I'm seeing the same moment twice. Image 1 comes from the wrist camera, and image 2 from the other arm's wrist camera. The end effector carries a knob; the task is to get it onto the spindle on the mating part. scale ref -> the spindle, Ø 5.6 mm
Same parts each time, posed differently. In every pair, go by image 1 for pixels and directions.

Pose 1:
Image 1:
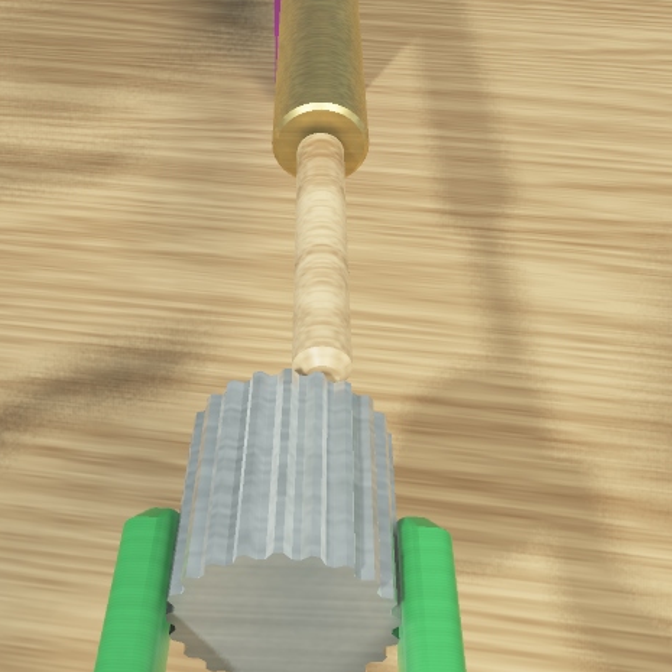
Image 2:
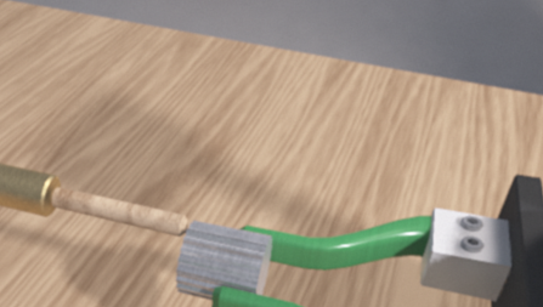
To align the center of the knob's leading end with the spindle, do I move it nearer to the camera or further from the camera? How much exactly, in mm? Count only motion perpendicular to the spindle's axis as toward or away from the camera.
Nearer, 7.4 mm
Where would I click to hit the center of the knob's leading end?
(291, 440)
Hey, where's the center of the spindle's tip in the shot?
(322, 377)
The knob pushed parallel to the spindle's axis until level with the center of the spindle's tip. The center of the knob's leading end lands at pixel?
(291, 429)

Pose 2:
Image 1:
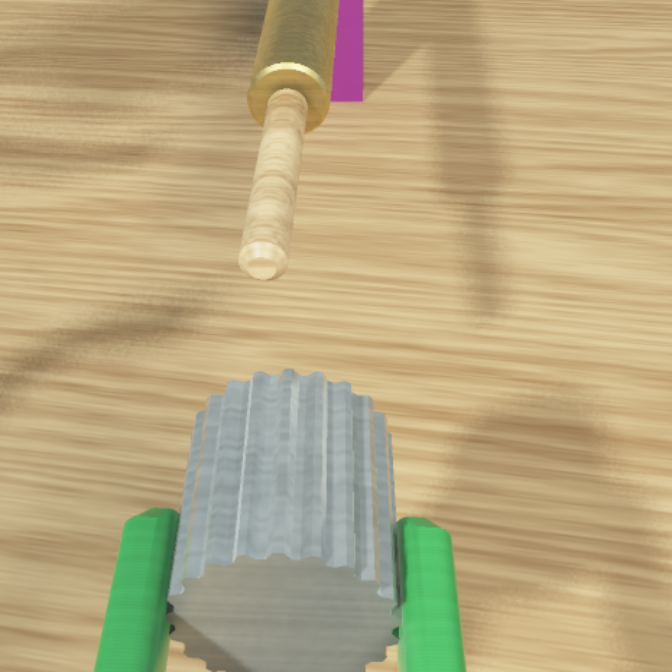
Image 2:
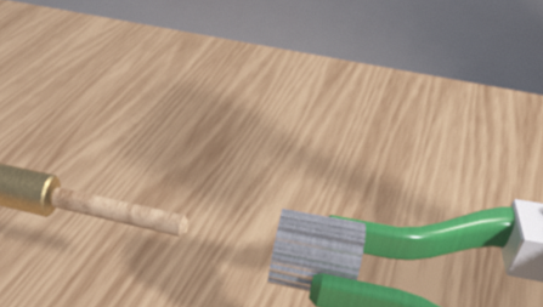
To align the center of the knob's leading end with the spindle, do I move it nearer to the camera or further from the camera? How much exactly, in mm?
Nearer, 3.0 mm
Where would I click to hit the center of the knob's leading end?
(291, 440)
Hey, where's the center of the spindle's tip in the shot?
(262, 268)
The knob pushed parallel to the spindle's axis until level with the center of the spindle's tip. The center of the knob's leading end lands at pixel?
(305, 295)

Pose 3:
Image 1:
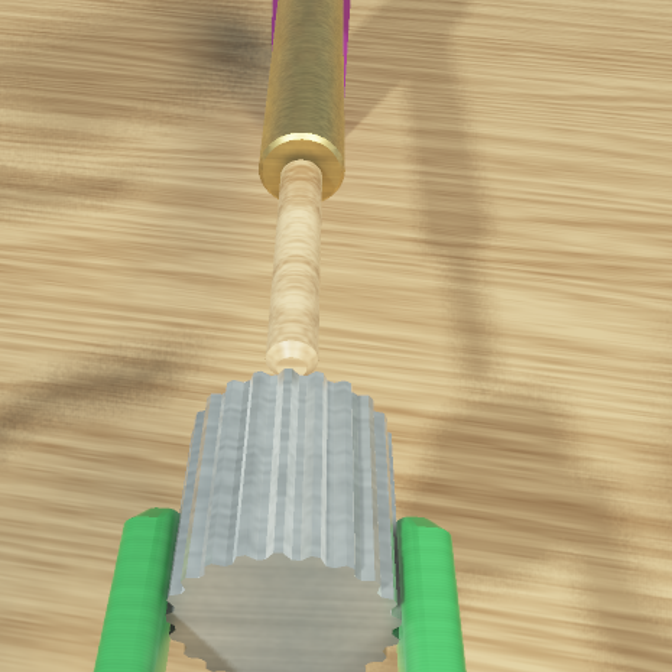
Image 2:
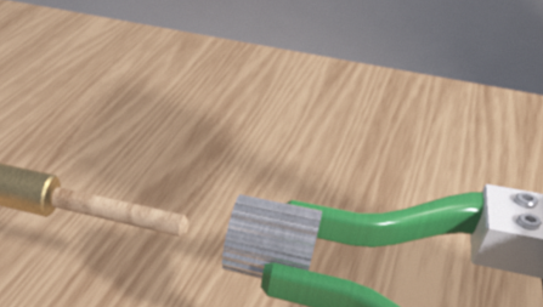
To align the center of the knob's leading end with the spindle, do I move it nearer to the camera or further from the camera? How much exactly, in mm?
Further, 1.4 mm
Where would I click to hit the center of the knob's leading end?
(291, 440)
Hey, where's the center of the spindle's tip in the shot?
(291, 368)
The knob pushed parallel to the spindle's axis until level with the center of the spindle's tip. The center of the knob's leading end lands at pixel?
(295, 358)

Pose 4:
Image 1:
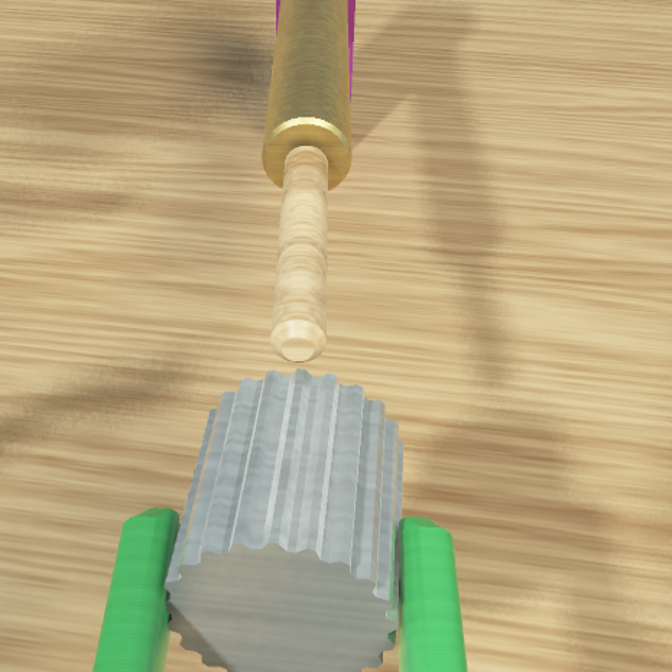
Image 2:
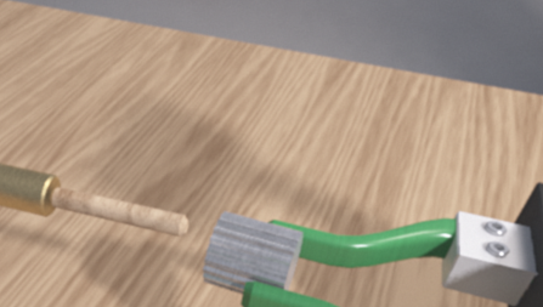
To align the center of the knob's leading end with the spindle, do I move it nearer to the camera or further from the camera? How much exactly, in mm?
Nearer, 5.3 mm
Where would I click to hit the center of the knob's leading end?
(303, 443)
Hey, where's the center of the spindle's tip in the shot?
(297, 349)
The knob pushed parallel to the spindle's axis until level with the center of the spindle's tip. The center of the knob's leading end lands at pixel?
(305, 388)

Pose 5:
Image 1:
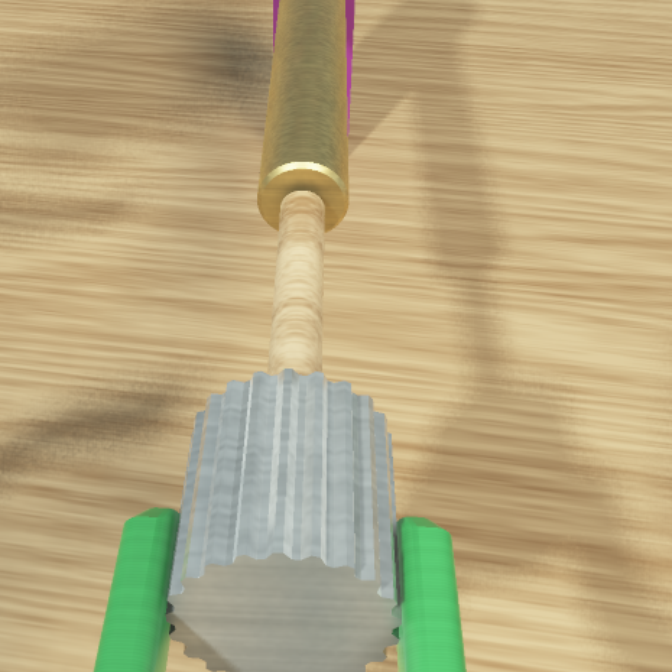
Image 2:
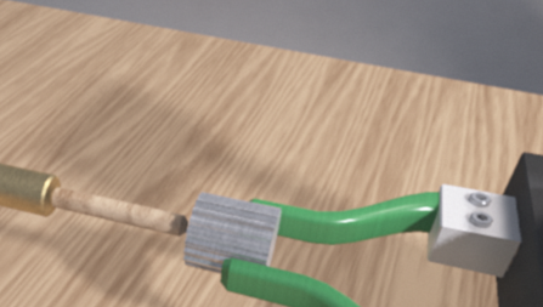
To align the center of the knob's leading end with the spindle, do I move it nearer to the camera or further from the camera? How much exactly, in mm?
0.0 mm
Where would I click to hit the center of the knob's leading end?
(291, 440)
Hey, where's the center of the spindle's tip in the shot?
(292, 424)
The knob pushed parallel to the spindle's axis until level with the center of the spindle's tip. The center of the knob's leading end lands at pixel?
(292, 424)
